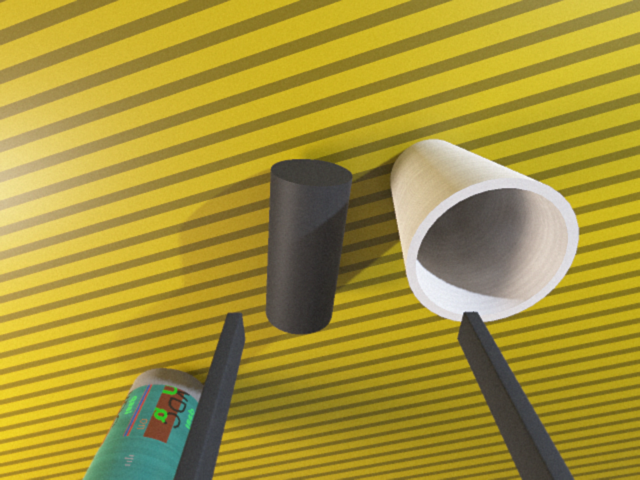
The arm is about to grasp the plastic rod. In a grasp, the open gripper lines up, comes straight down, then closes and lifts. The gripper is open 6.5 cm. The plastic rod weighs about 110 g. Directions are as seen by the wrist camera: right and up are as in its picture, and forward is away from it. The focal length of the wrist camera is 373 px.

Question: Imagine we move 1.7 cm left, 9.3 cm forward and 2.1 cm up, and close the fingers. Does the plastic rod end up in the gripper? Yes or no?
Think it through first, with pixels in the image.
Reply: Open fingertips: (247, 248) and (364, 248)
Their height above the table: 2.3 cm
Way in: clear.
The fingers overlap it by 1.8 cm from their tips.
Width at the pads: 4.0 cm
Once gripped, the pads press on it about 15° from head-on.
Weight: about 110 g
Center of mass: (304, 248), 0.2 cm horizontally from the middle of where it's gripped
The pads can hold that.
Answer: Yes
